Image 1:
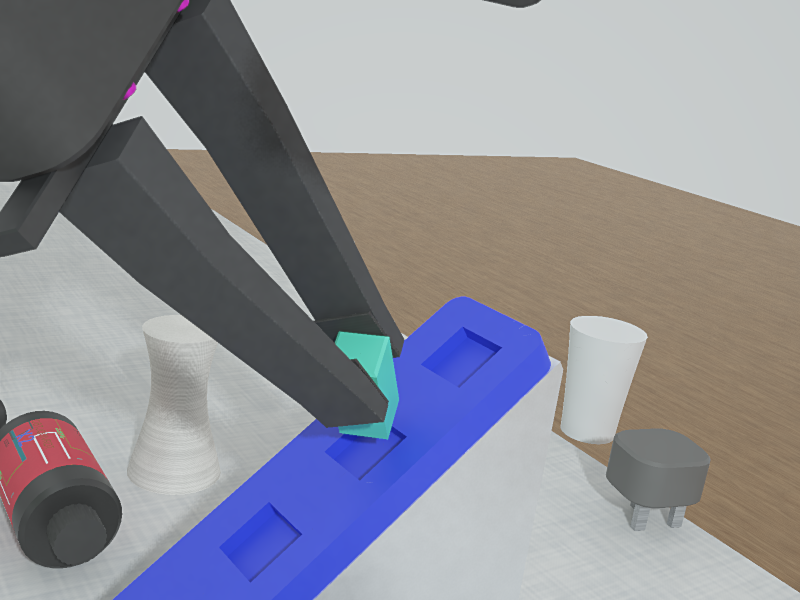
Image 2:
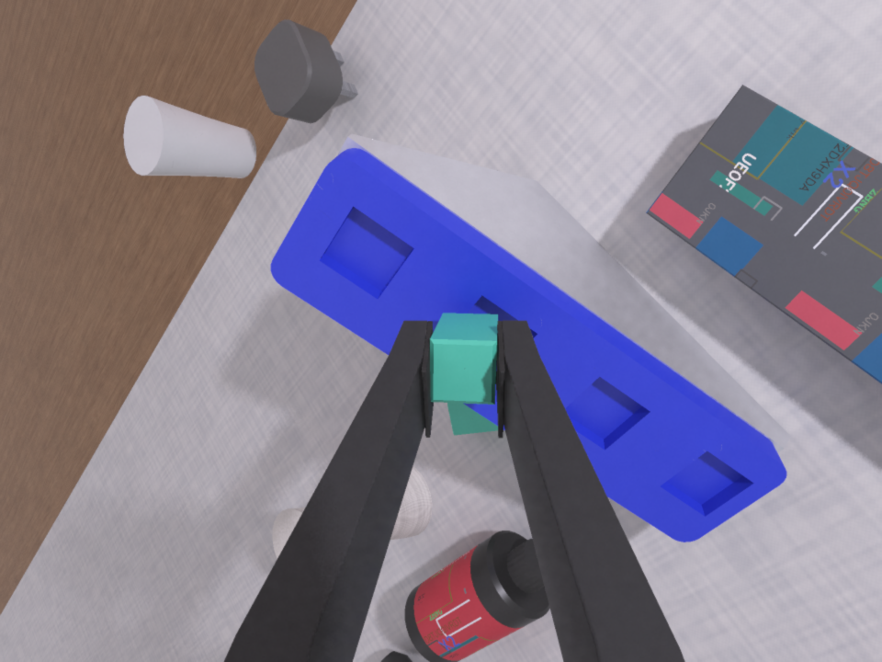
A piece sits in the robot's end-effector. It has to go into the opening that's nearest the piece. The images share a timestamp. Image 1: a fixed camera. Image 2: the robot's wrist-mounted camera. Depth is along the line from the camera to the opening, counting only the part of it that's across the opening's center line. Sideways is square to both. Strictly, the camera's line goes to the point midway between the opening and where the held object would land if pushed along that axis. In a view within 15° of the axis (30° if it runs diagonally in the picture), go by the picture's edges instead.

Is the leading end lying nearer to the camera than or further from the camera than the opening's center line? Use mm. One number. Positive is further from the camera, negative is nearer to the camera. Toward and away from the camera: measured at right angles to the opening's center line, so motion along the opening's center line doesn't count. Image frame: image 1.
2.1

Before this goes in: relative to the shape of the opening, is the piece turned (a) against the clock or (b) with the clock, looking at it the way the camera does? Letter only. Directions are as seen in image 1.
a

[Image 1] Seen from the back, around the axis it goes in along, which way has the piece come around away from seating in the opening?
Counterclockwise

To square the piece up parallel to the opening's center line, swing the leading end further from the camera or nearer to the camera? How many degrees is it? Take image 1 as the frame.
12° nearer

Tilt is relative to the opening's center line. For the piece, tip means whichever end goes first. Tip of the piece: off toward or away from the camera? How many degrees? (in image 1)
Away, 12°

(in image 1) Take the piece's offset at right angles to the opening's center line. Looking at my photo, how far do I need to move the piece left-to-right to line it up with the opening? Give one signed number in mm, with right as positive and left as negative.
-6.1 mm

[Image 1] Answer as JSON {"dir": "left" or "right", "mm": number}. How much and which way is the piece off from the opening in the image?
{"dir": "right", "mm": 6.1}

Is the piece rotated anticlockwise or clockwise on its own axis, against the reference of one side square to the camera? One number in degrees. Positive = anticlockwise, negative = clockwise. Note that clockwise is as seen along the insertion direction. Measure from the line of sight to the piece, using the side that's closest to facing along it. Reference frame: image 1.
-23

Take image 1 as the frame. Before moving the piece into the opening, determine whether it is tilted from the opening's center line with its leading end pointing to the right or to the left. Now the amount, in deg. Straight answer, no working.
11° left
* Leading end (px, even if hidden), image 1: (370, 417)
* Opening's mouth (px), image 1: (365, 444)
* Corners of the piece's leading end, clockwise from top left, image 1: (354, 397), (396, 403), (386, 438), (343, 432)
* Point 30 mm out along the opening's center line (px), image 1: (329, 385)
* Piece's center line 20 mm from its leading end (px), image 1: (362, 380)
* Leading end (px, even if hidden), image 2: (470, 339)
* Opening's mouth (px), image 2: (489, 338)
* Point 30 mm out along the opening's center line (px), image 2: (481, 393)
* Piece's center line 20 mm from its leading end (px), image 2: (466, 357)
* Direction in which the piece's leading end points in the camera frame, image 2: [0.10, -0.23, 0.97]
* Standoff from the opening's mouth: 7.2 mm
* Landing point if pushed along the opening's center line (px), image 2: (472, 327)
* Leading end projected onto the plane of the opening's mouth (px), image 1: (378, 431)
